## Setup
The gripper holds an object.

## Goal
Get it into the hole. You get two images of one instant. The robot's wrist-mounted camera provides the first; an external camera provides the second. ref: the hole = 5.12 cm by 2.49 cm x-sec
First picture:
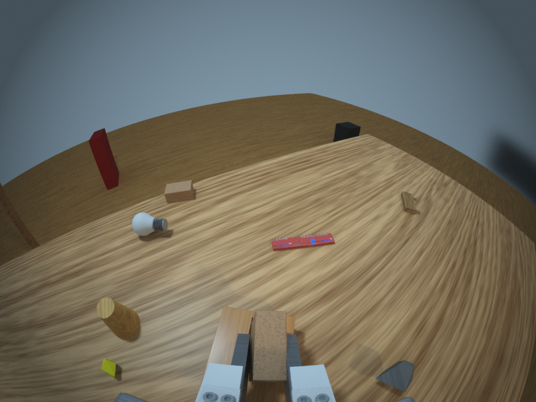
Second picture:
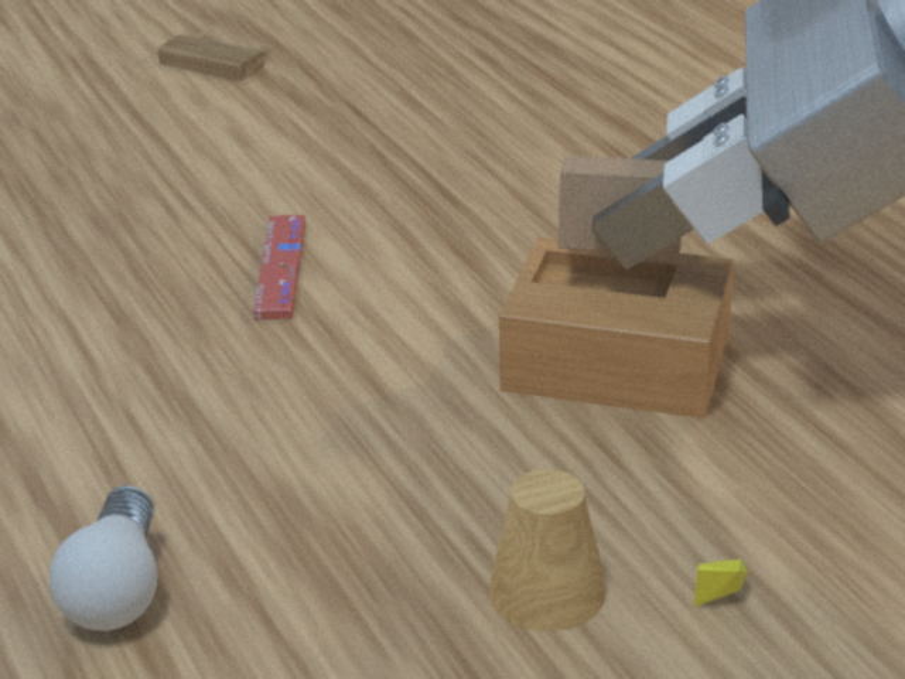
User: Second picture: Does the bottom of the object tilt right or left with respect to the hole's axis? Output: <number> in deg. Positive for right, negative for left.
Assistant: -1
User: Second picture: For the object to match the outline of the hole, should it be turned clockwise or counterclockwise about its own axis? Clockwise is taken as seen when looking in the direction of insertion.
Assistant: Clockwise
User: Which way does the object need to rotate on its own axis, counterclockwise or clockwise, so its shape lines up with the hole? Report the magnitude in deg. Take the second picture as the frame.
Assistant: Clockwise, 8°
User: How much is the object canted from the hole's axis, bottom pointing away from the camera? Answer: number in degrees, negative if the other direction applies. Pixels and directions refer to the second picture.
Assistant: -9
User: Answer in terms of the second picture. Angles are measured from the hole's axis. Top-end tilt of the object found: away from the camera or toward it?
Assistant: The top end is tilted 9° away from the camera.
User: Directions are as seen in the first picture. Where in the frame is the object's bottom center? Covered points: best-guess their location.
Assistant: (263, 352)
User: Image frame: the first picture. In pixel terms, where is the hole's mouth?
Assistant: (261, 348)
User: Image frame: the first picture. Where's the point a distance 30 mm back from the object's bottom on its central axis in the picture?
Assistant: (270, 344)
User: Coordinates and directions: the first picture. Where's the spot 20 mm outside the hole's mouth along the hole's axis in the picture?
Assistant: (261, 343)
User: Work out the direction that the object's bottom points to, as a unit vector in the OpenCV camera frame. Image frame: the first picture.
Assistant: [-0.16, 0.76, 0.62]
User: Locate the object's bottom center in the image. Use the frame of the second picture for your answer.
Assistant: (619, 243)
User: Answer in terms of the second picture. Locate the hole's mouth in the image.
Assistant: (604, 273)
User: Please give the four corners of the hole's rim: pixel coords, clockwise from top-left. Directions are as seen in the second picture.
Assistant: (546, 250), (676, 265), (665, 298), (531, 282)
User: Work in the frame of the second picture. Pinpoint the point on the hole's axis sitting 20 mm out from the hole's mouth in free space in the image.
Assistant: (605, 227)
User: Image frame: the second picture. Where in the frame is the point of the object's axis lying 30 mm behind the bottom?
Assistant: (623, 167)
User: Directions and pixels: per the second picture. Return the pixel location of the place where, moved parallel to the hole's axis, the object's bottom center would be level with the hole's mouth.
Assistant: (618, 272)
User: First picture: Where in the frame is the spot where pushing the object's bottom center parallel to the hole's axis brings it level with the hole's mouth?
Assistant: (263, 355)
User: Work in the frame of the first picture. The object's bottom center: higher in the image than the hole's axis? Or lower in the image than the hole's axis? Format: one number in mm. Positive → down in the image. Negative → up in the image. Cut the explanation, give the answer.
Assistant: 5.4
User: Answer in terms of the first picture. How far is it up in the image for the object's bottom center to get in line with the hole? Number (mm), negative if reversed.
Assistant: 5.4
